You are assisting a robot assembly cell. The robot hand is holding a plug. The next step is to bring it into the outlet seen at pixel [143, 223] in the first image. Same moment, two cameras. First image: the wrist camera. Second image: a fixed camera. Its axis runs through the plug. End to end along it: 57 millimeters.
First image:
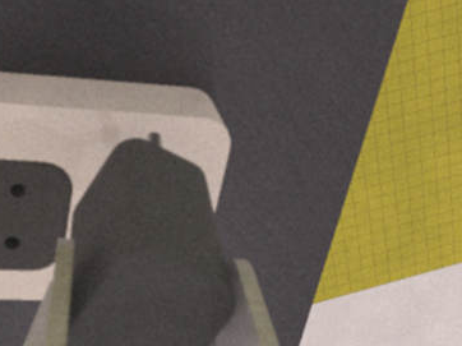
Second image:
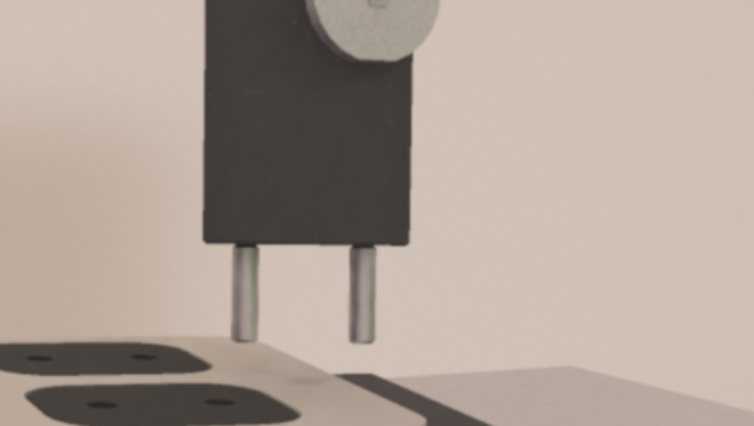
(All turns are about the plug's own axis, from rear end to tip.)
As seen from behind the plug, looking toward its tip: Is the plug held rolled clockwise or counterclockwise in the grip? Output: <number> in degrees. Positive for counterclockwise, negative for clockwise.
-21
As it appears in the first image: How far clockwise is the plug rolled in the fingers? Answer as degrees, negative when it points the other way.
21
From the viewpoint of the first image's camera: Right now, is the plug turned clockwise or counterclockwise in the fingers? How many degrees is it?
21° clockwise
